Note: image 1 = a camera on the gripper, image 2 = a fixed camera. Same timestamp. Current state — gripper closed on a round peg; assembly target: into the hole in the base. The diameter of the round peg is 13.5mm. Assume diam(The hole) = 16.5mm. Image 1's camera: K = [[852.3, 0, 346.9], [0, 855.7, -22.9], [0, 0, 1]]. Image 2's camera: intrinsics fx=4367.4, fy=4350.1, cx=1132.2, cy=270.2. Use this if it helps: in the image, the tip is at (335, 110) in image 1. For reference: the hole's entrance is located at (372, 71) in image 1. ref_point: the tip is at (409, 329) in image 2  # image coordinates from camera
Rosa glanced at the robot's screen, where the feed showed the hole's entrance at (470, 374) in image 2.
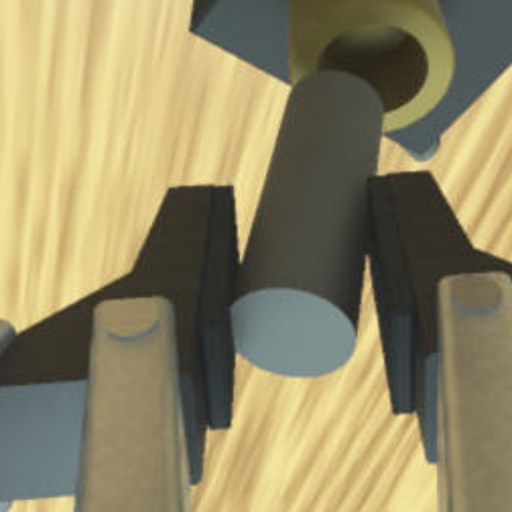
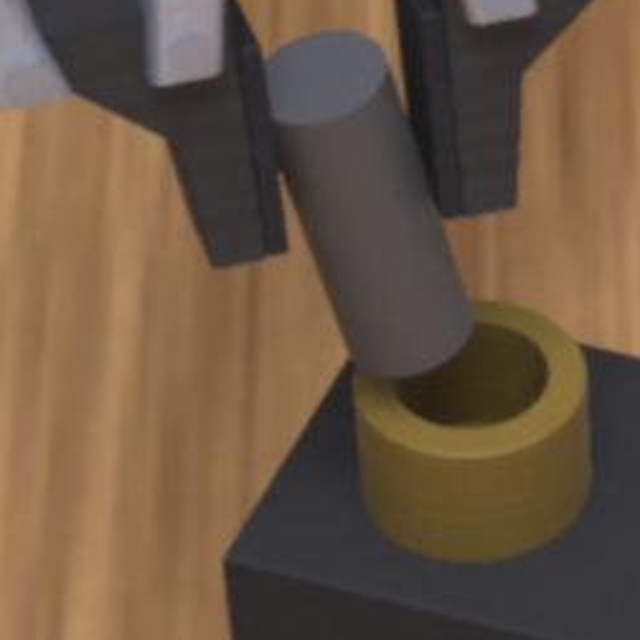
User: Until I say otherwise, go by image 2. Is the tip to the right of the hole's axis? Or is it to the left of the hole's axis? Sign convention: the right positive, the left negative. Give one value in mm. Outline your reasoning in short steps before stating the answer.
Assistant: Tip at (409, 329), hole at (470, 374)
Gap along the axis ≈ 8.3 mm
Pushed straight in, it lands at (413, 387)
Its miss has a component of 57.2 px to the left
Scale that way ≈ 9.66 px/mm
Offset = 57.2 / 9.66 = 5.9 mm
Answer: -5.9
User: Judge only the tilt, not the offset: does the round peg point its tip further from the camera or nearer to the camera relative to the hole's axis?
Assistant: further
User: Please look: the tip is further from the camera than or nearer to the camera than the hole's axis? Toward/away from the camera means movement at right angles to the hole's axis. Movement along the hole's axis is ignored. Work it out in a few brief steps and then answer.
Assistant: Image 2: tip at (409, 329), hole at (470, 374)
Image 1: tip at (335, 110), hole at (372, 71)
Let g be the gap along the axis, d the offset away from image 2's camera, and s the offset to the right in image 2
s ≈ -5.9 mm
In image 2 it looks 5.1 mm out along the axis: 0.73 g + 0.68 d + 0.01 s = 5.1
In image 1 it looks 4.4 mm out along the axis: 0.61 g - 0.74 d + 0.29 s = 4.4
Solving: g = 8.3 mm, d = -1.4 mm
Answer: nearer
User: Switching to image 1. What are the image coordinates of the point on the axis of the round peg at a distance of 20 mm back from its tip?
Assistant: (313, 218)
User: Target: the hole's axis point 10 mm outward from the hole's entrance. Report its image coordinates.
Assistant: (380, 115)
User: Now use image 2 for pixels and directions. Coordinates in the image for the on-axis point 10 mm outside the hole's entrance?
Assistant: (466, 304)
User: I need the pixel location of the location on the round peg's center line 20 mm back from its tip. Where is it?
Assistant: (360, 191)
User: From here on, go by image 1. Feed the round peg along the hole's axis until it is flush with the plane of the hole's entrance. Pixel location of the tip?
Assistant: (331, 74)
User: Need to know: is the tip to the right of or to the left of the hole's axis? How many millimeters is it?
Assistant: left, 6.0 mm
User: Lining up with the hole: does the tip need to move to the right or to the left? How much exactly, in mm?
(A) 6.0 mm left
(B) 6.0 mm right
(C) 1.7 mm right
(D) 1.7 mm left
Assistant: B
